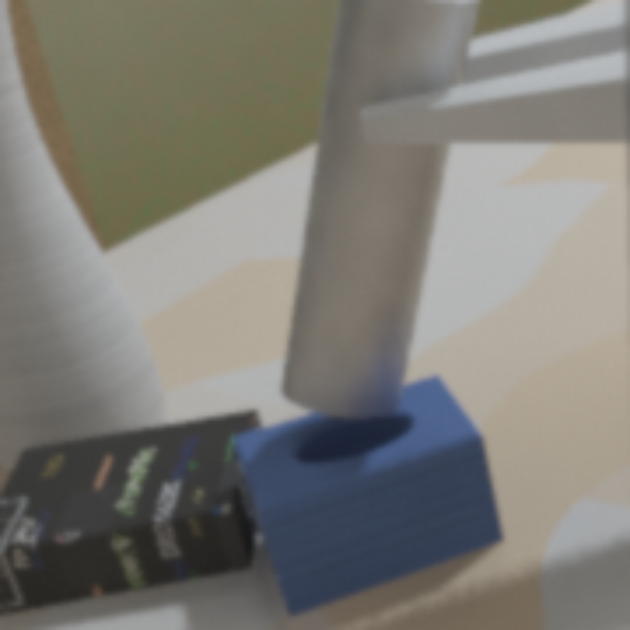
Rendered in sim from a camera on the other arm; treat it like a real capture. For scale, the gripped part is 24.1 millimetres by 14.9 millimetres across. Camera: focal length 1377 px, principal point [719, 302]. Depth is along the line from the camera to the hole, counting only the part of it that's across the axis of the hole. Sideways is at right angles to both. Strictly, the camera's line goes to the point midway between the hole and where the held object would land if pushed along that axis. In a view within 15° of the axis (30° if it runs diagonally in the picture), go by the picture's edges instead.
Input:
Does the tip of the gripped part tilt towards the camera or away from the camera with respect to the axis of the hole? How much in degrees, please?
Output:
9 degrees away
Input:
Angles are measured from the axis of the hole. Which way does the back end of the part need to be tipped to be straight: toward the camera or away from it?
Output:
The back end needs to be tipped away from the camera.
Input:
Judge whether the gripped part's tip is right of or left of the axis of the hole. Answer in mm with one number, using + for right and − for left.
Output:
-1
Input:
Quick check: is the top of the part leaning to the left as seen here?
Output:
No.
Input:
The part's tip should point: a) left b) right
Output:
b
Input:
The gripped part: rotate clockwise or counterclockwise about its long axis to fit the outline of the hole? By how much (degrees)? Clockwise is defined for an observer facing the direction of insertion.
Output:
16 degrees counterclockwise
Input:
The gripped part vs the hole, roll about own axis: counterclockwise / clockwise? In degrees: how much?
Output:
16 degrees clockwise
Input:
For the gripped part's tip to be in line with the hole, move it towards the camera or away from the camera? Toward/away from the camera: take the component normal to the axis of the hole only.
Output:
towards
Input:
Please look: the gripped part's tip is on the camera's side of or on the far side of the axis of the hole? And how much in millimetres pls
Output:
7 mm to the far side
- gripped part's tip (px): [341, 396]
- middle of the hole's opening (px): [353, 436]
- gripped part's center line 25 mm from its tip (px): [358, 292]
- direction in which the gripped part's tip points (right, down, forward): [-0.26, 0.86, 0.44]
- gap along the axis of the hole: 6 mm
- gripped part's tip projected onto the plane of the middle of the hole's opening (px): [347, 421]
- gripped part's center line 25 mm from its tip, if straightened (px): [314, 287]
